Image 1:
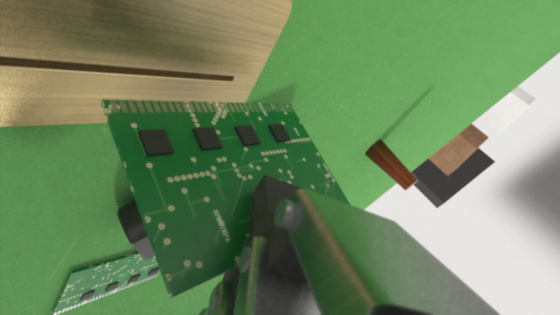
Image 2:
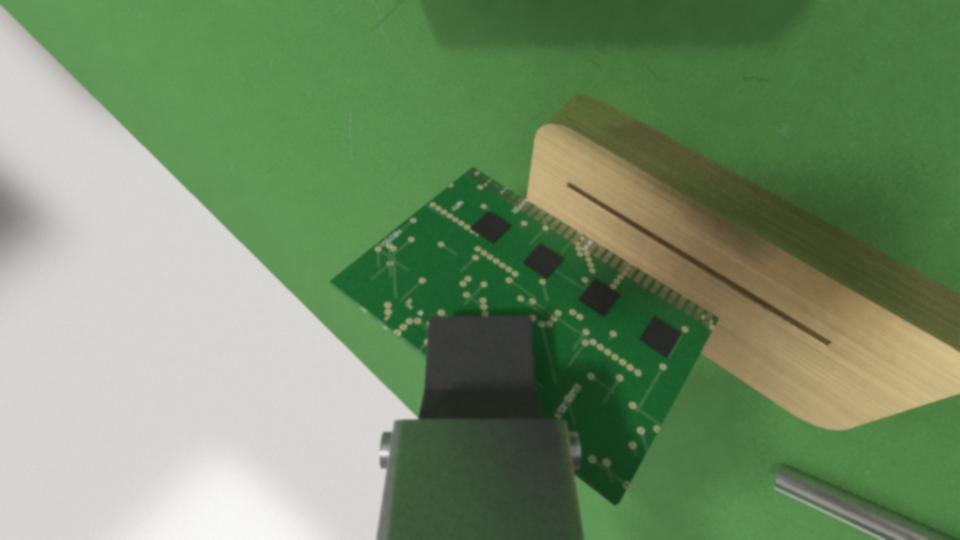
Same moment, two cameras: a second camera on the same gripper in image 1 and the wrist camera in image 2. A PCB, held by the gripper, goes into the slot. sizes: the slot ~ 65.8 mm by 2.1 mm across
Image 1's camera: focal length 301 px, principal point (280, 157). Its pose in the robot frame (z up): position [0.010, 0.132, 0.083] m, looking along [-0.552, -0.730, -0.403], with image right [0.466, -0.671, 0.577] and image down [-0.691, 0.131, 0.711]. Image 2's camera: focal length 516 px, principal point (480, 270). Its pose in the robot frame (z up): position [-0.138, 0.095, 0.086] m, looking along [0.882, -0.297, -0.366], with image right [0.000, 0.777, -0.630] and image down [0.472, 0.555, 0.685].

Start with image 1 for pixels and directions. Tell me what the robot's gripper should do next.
Tilt the PCB's tail end 9° right and 7° closer to the camera, pivoting on its leading end. Move the PCB 13 mm left and 16 mm closer to the camera. Then guide it straight in.
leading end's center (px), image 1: (218, 103)
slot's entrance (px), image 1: (139, 72)
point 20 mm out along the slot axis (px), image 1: (170, 121)
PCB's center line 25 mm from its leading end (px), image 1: (253, 172)
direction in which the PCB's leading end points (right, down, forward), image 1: [-0.46, -0.84, 0.30]
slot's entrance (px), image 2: (686, 257)
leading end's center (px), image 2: (585, 238)
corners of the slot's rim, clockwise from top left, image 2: (569, 183), (828, 341), (822, 344), (568, 188)
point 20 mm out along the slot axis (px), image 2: (641, 321)
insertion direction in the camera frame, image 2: [0.63, -0.68, 0.37]
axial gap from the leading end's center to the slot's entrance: 11 mm
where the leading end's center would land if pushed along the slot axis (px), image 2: (611, 206)
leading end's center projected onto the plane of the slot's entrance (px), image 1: (201, 81)
